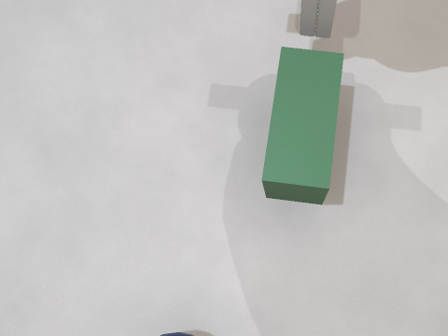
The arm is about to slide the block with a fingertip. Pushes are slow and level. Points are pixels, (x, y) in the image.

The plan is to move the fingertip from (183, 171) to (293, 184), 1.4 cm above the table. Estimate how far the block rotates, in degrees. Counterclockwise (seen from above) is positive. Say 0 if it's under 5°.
27

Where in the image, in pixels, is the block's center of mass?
(302, 129)
